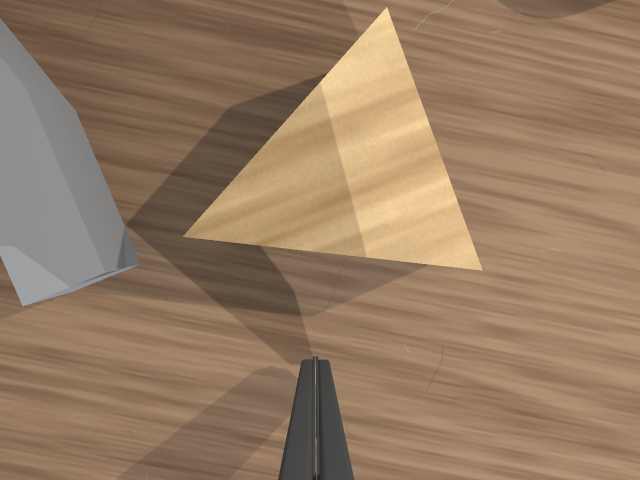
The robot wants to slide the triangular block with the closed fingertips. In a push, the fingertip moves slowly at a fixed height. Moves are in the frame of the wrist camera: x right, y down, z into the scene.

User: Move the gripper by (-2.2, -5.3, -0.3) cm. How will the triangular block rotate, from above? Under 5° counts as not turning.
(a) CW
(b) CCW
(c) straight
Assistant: a

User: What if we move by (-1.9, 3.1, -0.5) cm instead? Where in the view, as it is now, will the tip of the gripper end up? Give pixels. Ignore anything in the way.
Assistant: (252, 479)
